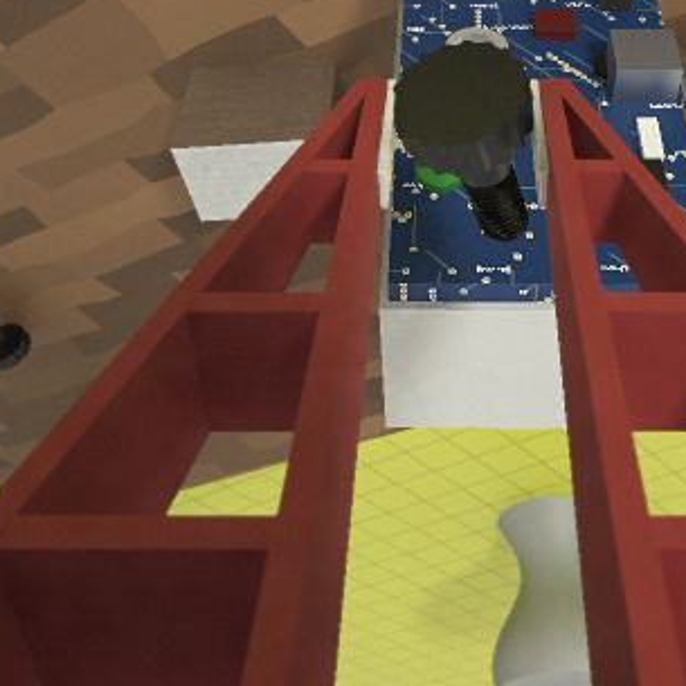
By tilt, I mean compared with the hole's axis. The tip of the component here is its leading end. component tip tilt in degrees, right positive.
15
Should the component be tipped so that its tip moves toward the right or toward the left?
Its tip should move toward the left.
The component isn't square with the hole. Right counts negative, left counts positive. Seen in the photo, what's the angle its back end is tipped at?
15°
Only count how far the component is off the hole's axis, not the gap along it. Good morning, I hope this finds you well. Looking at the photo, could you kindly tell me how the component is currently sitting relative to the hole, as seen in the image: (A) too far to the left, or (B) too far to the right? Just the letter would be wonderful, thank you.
B
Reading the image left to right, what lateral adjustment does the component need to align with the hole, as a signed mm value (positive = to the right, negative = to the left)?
-5.1 mm
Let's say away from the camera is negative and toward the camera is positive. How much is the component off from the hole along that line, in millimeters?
+40.1 mm
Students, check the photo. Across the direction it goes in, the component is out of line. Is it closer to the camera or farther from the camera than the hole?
Closer
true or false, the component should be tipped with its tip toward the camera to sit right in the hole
true
